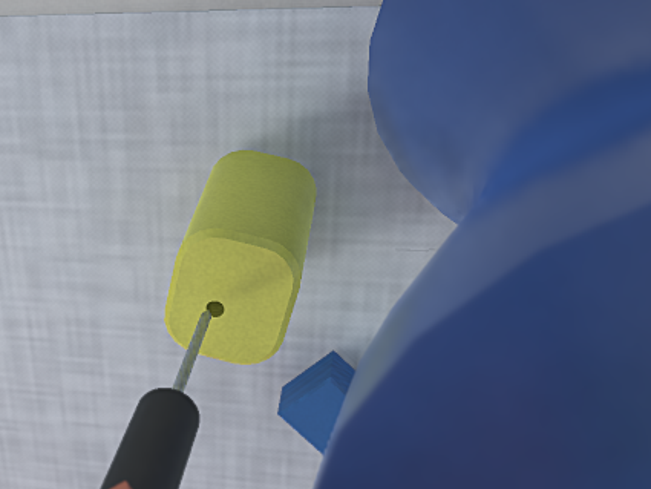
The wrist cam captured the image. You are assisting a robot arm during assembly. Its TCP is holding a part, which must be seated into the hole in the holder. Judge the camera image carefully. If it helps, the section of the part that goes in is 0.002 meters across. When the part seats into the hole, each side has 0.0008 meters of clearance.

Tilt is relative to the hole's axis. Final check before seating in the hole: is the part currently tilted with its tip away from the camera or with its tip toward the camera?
It is tilted with its tip 6° away from the camera.
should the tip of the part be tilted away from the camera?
no
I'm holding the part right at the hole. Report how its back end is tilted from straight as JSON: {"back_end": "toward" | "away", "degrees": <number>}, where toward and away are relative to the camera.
{"back_end": "toward", "degrees": 6}
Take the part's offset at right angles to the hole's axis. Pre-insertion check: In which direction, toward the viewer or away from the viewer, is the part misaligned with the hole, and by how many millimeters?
Toward the viewer, 1 mm
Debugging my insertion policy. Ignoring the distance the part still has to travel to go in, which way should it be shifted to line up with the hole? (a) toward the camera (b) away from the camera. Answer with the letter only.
b
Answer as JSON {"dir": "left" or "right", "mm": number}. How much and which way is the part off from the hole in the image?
{"dir": "left", "mm": 1}
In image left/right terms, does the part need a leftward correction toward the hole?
No
